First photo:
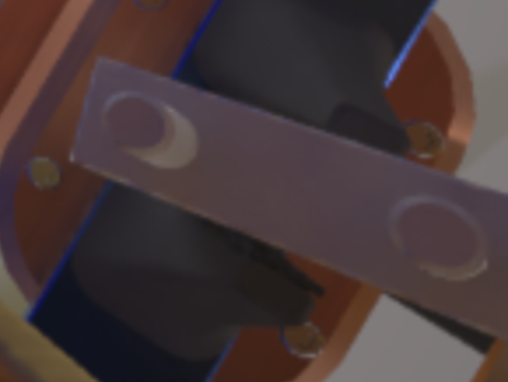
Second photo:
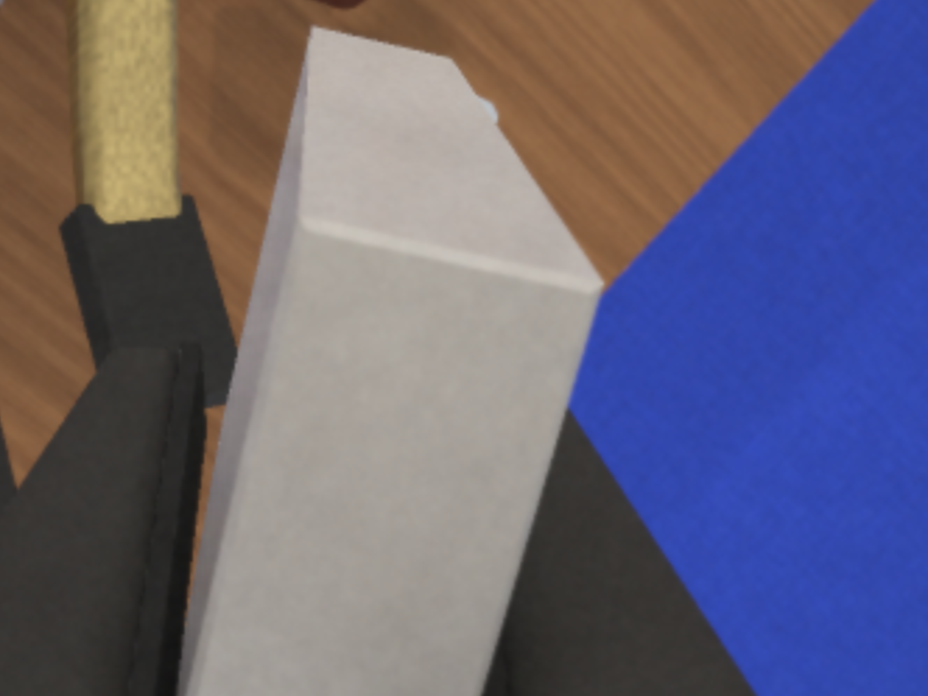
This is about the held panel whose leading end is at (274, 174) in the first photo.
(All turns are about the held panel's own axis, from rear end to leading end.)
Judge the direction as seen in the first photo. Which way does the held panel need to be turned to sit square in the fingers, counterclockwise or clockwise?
clockwise
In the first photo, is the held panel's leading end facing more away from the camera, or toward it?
toward
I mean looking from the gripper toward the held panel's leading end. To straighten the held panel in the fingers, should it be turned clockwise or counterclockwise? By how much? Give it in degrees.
counterclockwise, 13.0°
